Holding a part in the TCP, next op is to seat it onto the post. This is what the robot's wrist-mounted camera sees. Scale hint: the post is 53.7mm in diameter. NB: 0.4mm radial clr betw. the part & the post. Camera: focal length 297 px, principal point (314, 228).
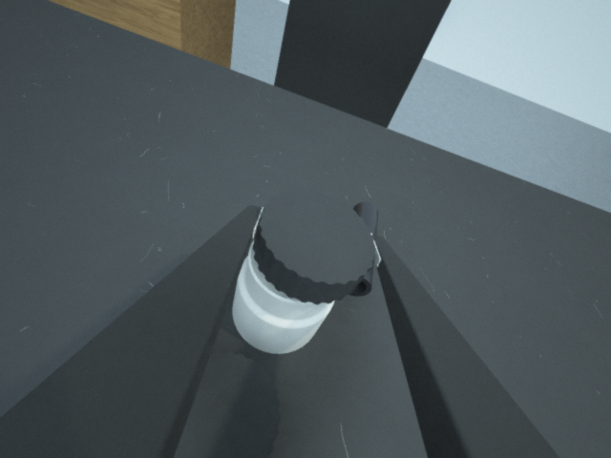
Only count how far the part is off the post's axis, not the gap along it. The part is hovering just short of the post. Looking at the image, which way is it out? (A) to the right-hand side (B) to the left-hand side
A

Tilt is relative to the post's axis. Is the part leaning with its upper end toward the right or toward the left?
Its upper end is leaning toward the right.

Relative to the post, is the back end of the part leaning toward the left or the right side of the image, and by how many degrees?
Toward the right side, 2 degrees

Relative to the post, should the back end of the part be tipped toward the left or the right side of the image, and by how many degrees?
Toward the left side, 2 degrees
